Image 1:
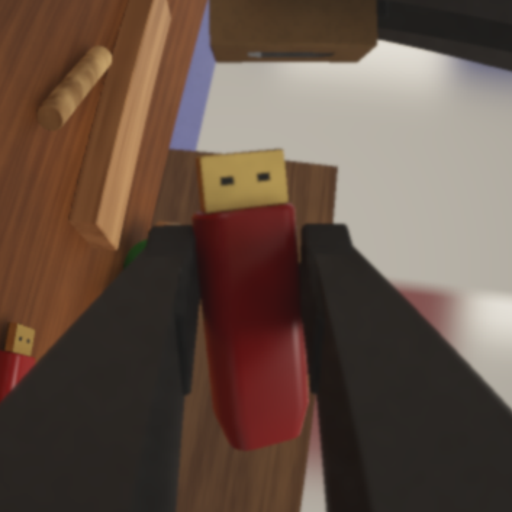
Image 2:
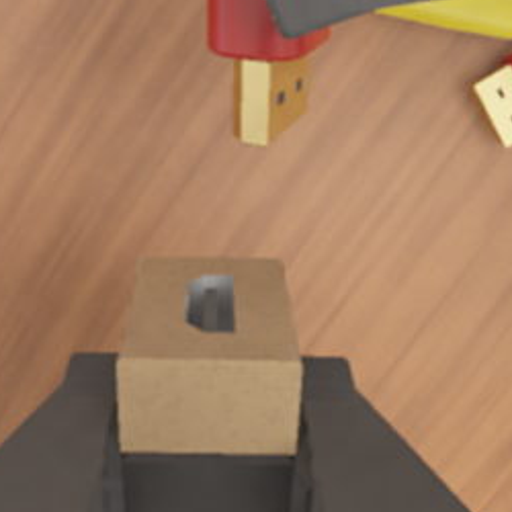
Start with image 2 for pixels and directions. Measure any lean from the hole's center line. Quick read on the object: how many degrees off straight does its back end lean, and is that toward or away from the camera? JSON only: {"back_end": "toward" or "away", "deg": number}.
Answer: {"back_end": "toward", "deg": 5}
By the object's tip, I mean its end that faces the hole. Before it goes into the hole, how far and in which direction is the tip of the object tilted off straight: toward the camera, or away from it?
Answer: 5° away from the camera
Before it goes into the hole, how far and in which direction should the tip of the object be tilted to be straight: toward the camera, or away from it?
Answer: 5° toward the camera
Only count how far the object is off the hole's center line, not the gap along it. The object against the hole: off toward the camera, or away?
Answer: away
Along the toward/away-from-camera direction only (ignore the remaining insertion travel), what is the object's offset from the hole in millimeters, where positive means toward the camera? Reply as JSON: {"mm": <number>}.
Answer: {"mm": -9.3}
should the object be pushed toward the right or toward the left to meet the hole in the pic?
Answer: toward the left
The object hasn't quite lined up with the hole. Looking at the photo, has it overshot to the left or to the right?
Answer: It has overshot to the right.
